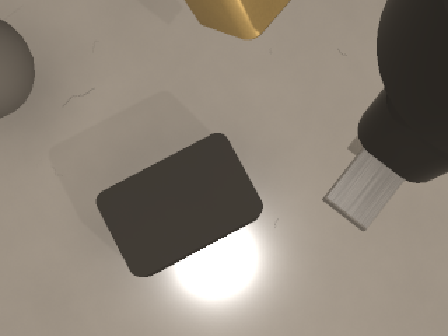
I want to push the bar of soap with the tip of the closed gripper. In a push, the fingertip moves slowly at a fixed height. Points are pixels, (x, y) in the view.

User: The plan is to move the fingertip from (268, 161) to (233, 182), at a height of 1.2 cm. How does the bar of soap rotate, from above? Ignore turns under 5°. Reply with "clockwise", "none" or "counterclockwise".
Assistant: none
